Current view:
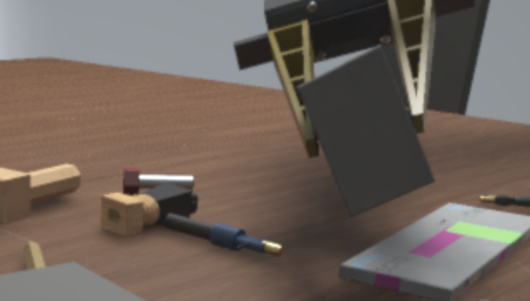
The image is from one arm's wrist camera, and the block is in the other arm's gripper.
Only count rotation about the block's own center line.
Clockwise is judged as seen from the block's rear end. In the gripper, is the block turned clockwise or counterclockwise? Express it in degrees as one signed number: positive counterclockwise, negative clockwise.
-13
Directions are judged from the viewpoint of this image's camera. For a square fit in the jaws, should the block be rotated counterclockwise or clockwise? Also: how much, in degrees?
clockwise, 13°
